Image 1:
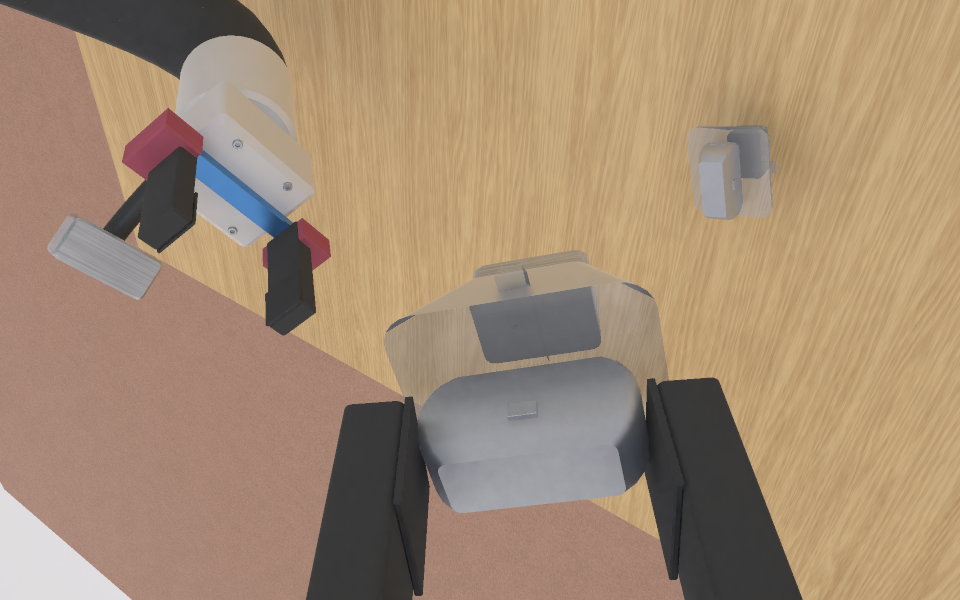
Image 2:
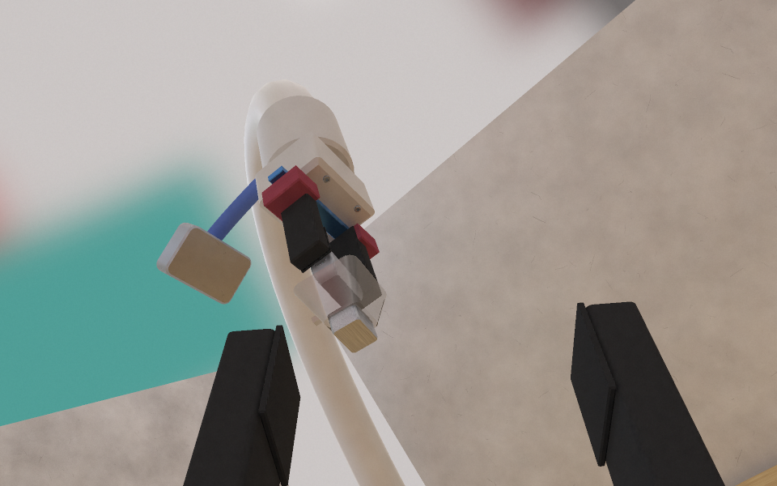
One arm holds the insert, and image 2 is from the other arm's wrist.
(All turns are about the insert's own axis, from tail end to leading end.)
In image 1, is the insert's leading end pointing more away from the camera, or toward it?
Away
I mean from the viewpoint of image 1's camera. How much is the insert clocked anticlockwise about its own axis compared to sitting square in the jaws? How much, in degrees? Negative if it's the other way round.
+8
